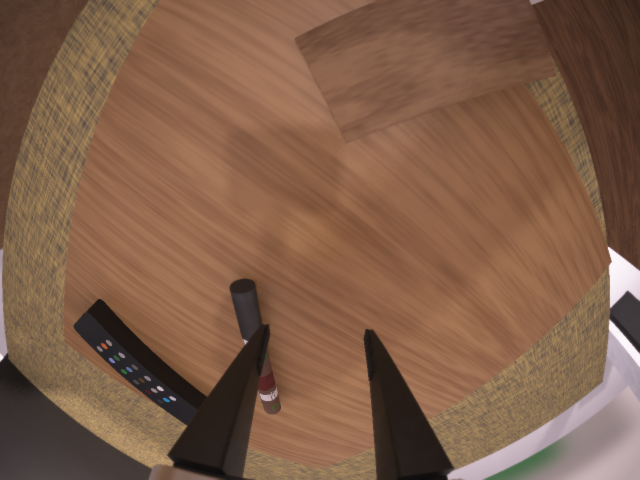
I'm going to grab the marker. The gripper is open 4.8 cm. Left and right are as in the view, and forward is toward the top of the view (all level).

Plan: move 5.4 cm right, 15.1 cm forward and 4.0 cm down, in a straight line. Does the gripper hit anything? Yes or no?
Yes

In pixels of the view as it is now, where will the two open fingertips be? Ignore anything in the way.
(381, 18) and (470, 37)

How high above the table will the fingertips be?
0.1 cm

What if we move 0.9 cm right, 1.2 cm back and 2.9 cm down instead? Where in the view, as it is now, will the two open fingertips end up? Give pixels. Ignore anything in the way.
(294, 312) and (372, 315)

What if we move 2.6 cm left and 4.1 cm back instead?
(236, 373) and (314, 380)
